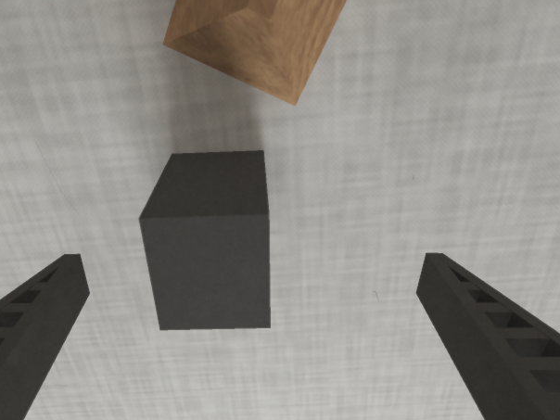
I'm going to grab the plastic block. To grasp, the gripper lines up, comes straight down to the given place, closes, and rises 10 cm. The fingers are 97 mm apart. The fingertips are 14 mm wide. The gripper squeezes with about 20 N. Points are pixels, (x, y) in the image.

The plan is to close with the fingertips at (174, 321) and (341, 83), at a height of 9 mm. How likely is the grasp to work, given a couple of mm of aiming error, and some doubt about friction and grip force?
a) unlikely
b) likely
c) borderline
c
